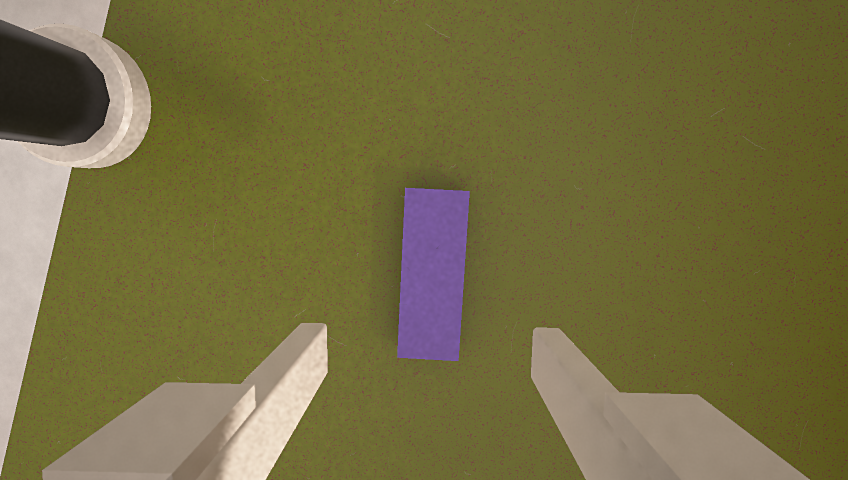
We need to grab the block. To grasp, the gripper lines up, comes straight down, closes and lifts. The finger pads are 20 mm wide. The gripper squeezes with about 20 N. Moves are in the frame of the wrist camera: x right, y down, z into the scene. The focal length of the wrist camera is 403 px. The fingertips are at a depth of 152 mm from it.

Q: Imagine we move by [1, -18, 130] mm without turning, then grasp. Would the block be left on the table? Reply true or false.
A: false

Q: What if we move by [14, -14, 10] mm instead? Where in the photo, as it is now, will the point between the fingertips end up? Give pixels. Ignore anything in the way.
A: [462, 310]

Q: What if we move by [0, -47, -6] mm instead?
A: [429, 226]

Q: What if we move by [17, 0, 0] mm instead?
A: [475, 351]

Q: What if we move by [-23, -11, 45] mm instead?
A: [380, 303]
